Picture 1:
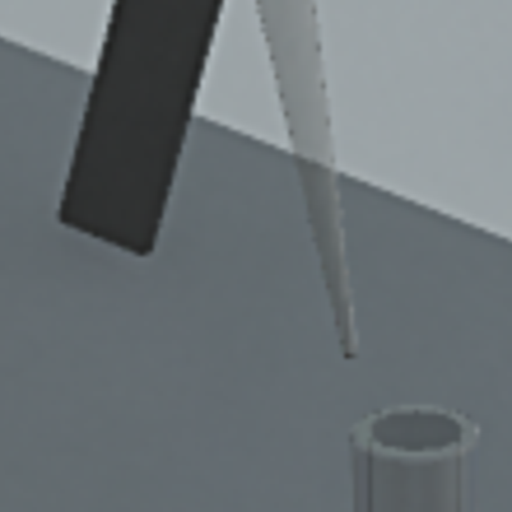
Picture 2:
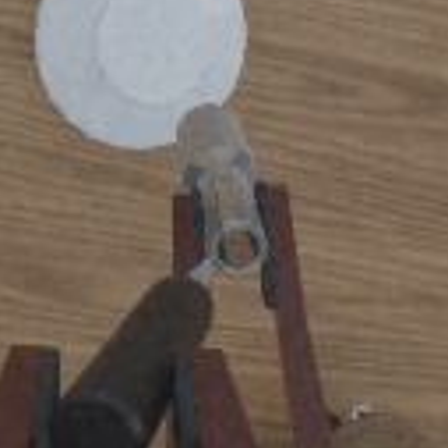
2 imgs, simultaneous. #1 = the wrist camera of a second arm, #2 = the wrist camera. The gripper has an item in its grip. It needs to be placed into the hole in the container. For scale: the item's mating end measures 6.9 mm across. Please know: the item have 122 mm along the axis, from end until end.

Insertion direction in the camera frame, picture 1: [0.00, 0.91, 0.41]
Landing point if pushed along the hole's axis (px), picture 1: [352, 426]
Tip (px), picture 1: [351, 355]
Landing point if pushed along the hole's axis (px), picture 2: [209, 247]
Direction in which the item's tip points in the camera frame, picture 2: [0.19, -0.12, 0.97]
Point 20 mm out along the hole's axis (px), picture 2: [246, 279]
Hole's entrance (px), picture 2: [238, 248]
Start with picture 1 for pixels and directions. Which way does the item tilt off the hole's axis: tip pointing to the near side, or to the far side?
Near side
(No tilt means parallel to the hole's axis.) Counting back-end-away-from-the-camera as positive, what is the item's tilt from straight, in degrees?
9 degrees
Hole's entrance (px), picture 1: [415, 430]
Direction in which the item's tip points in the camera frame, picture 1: [0.17, 0.95, 0.27]
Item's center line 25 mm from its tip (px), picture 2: [196, 282]
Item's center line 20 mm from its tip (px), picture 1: [312, 146]
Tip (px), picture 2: [211, 258]
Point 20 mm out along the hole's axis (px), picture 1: [415, 232]
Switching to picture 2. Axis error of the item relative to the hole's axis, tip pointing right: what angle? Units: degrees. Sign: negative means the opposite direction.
8
